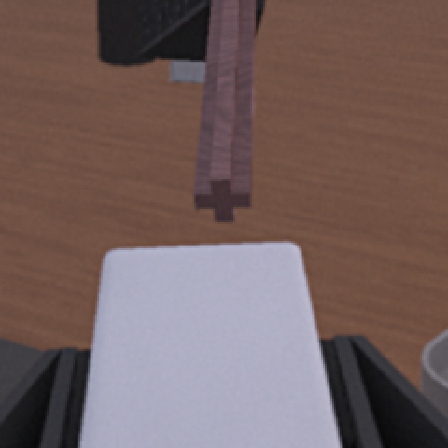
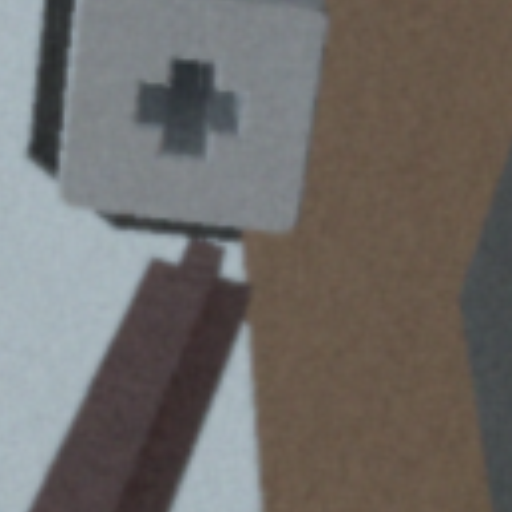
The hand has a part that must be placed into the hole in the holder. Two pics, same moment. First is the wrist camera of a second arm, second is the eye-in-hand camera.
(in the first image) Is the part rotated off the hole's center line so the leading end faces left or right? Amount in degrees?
left, 5 degrees
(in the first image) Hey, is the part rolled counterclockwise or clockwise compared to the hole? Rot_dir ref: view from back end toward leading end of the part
clockwise
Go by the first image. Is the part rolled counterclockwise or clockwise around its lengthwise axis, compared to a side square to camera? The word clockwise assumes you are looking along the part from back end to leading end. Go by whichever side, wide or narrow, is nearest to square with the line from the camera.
clockwise
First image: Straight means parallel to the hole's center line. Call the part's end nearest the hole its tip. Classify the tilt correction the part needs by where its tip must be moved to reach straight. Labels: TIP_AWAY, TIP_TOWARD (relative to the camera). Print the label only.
TIP_TOWARD
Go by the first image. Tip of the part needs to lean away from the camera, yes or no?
No
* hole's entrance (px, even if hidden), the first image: [204, 328]
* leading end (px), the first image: [222, 201]
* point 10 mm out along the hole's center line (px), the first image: [202, 279]
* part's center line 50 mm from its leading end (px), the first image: [233, 17]
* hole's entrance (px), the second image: [190, 109]
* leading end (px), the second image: [199, 285]
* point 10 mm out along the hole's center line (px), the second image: [193, 151]
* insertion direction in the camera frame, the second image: [0.11, -0.31, 0.95]
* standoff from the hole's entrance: 29.9 mm
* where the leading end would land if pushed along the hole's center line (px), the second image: [191, 143]
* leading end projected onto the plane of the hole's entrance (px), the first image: [232, 330]
